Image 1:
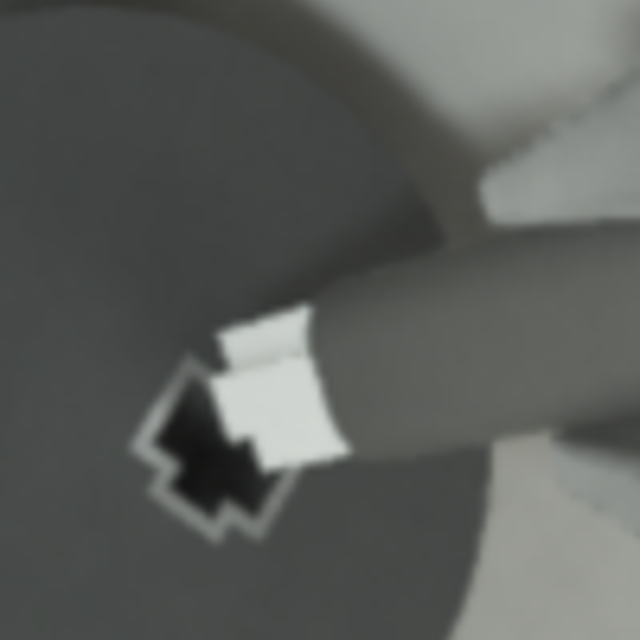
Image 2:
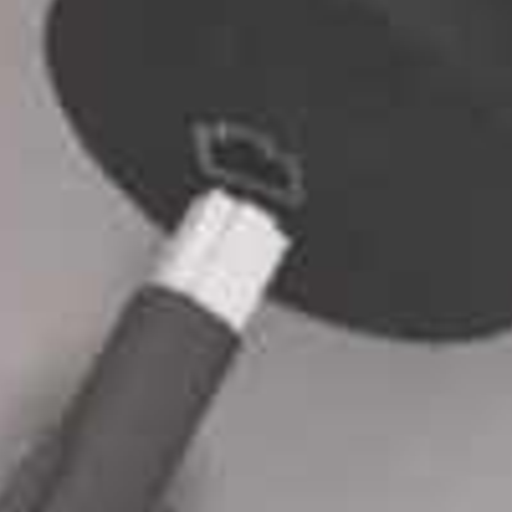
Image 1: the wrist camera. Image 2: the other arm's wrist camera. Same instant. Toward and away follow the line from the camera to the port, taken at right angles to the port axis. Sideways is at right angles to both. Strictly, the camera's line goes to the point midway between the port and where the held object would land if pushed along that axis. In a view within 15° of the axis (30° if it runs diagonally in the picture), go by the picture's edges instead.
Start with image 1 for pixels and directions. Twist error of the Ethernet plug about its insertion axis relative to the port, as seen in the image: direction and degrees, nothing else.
clockwise 39°

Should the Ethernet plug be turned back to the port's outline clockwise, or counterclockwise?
counterclockwise

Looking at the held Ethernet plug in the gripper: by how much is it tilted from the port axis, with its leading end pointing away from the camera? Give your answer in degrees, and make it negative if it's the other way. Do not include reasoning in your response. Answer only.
-4

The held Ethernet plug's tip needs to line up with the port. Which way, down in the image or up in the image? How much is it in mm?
4.7 mm down

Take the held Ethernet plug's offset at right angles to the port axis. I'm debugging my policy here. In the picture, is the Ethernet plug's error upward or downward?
Upward

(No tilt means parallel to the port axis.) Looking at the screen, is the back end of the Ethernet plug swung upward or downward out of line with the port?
upward

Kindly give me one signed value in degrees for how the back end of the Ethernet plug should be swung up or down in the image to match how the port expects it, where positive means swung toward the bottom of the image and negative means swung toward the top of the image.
+6°

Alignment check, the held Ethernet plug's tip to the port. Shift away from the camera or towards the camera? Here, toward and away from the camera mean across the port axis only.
Towards

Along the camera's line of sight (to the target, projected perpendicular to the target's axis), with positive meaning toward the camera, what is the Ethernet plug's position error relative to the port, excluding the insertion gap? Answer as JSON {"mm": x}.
{"mm": -2.2}

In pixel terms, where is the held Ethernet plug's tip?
(272, 391)

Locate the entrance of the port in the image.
(223, 448)

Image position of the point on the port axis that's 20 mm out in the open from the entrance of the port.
(345, 448)

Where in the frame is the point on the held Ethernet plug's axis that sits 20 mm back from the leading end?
(415, 356)

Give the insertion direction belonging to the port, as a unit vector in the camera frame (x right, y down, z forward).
[-0.55, 0.05, 0.83]

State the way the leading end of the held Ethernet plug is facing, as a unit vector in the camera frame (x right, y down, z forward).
[-0.61, 0.16, 0.78]

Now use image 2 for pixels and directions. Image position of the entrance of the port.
(249, 164)

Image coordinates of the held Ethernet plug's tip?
(242, 218)

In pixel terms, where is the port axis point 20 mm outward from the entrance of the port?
(173, 282)

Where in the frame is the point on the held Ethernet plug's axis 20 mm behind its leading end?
(170, 349)

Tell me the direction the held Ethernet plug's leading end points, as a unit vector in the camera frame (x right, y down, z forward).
[0.39, -0.80, 0.45]

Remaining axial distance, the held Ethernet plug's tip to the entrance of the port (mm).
4.8 mm

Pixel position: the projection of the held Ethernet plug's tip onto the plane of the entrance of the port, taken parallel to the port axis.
(260, 191)

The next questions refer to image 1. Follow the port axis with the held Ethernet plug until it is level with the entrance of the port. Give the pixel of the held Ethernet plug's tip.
(245, 392)
